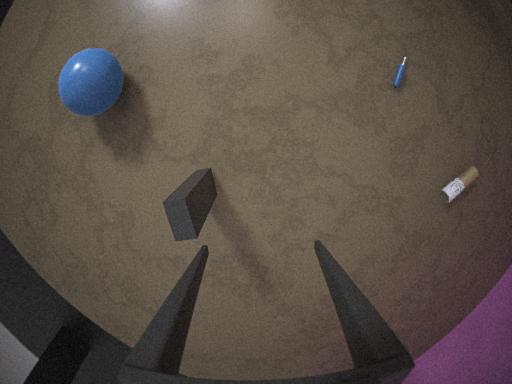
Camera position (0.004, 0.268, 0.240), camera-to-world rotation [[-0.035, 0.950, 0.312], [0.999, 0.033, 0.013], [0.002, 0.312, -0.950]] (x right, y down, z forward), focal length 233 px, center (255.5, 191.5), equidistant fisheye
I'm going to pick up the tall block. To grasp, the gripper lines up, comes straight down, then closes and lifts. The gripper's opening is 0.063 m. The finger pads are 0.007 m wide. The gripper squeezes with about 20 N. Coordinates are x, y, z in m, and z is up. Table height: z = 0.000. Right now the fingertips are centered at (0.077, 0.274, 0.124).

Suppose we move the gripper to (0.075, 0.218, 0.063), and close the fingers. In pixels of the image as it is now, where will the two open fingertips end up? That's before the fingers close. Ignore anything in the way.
(158, 205) and (229, 203)

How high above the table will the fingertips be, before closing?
0.063 m

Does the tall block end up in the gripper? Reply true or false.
true
